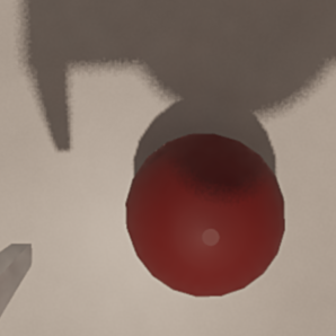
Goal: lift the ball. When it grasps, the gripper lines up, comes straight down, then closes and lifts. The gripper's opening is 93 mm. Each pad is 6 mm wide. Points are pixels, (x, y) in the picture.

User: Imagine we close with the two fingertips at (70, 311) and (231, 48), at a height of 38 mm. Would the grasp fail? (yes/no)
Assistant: yes
